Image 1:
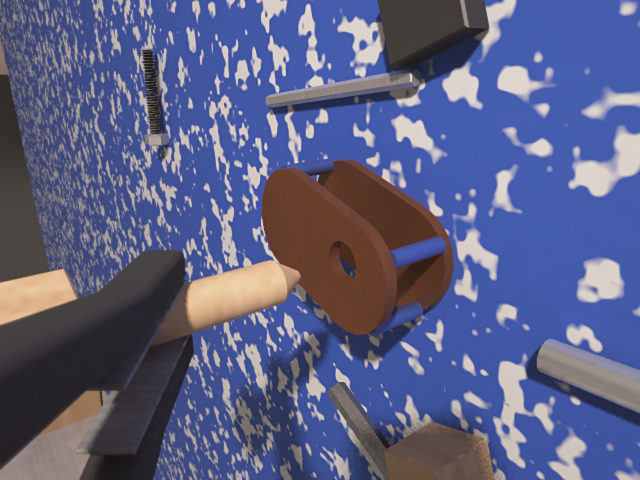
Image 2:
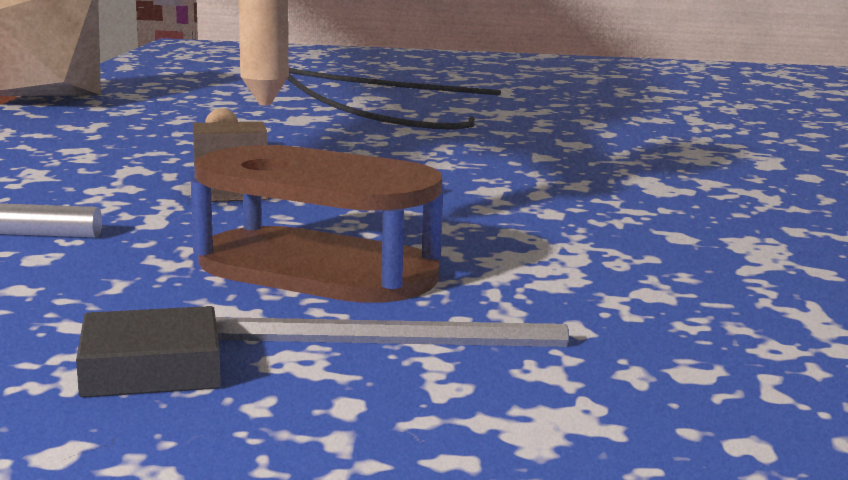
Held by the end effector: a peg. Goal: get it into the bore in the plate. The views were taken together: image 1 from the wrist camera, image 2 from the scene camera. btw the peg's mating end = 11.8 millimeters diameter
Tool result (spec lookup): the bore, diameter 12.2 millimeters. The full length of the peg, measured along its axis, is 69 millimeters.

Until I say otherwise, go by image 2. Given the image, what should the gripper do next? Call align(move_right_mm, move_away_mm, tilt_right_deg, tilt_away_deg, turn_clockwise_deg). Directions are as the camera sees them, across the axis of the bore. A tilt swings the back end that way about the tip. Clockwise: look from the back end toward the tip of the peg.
align(-0.2, -0.1, 0, 0, 0)
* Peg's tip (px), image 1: (297, 275)
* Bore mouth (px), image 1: (342, 261)
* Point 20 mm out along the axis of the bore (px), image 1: (283, 279)
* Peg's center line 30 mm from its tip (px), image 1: (191, 307)
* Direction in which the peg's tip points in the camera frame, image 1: [0.80, -0.21, 0.56]
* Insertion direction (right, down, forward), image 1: [0.80, -0.21, 0.56]
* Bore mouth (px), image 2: (265, 164)
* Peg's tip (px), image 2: (265, 104)
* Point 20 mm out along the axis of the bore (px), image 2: (264, 85)
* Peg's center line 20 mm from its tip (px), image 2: (263, 22)
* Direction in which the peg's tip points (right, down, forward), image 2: [-0.02, 0.95, 0.31]
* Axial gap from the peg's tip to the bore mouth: 1.5 cm
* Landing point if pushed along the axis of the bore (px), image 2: (266, 164)
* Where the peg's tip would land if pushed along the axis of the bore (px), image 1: (341, 262)
